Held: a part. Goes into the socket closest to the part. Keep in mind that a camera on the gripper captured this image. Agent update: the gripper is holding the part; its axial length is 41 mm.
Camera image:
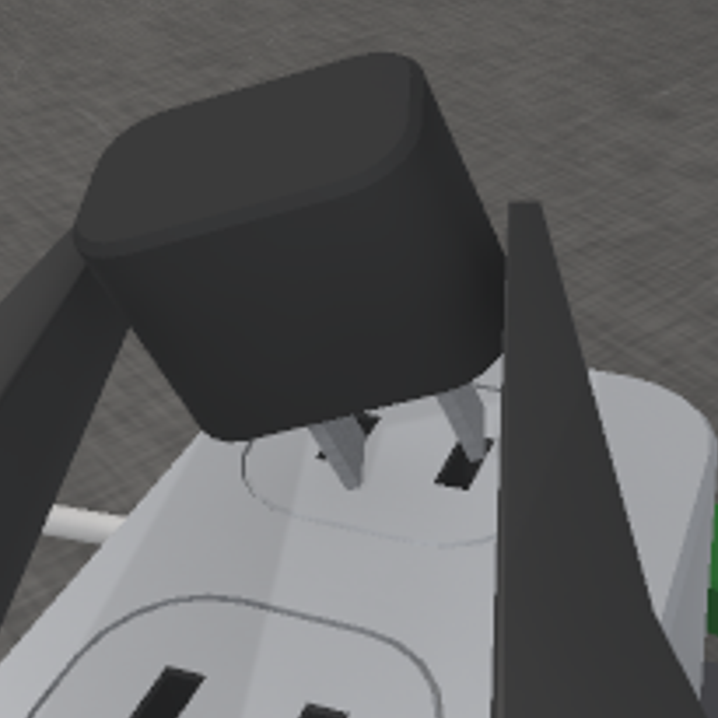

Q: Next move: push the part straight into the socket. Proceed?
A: No. Swing the part's tail end 19° to the right and 12° away from the viewer, pivoting on its leading end. Turn it 17° clockwise, as seen from its tail end. Move the part 1.1 mm to the left and 4.2 mm away from the viewer. Then slide it straight in.
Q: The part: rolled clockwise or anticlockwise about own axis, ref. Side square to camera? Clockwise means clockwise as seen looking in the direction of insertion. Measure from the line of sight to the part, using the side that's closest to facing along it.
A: Clockwise
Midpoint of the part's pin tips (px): (417,451)
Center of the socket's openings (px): (406,448)
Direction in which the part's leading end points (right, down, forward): [0.30, 0.78, 0.55]
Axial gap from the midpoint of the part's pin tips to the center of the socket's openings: 2.9 mm
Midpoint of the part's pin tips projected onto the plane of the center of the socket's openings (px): (418,474)
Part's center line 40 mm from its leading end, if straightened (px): (407,74)
